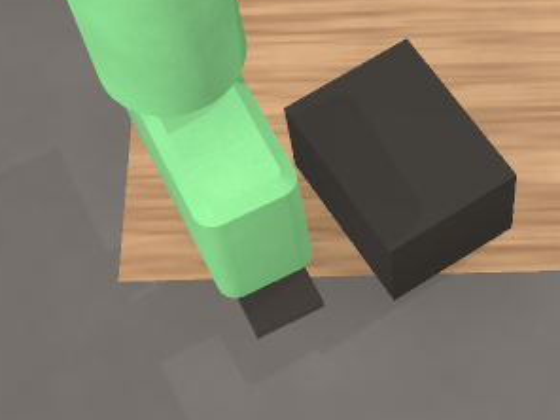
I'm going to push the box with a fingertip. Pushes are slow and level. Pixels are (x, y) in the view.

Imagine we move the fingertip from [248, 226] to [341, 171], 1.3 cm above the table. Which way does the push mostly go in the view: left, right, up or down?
right

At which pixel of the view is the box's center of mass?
[400, 169]

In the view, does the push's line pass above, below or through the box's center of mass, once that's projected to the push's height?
Above it

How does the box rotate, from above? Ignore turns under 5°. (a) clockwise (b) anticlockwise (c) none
a
